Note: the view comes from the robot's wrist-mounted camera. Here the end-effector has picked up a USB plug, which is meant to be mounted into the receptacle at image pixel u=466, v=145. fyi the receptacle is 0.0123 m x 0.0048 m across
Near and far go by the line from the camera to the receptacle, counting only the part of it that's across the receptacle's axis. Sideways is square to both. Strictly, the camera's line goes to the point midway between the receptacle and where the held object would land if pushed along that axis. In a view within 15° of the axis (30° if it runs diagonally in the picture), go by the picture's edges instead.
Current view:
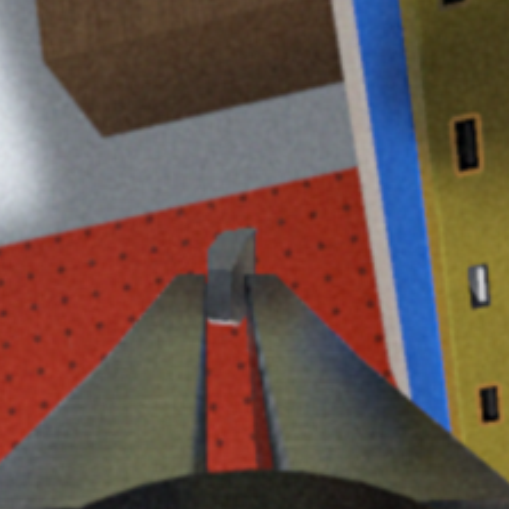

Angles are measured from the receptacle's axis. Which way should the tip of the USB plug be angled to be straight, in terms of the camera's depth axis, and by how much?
Toward the camera, 14°

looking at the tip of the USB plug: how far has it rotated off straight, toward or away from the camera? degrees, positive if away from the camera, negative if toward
+14°

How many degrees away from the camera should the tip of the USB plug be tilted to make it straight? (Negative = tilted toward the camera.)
-14°

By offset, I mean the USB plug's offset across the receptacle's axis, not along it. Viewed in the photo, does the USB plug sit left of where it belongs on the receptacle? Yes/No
Yes

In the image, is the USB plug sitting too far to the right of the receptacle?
No

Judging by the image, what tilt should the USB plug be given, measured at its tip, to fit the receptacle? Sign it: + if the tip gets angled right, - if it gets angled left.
-6°

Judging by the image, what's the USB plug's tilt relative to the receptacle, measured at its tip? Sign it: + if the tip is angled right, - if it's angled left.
6°

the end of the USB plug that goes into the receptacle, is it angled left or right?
right

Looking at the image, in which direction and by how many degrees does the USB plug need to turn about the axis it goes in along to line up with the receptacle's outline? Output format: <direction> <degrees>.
counterclockwise 13

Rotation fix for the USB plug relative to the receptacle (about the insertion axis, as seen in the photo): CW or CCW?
CCW
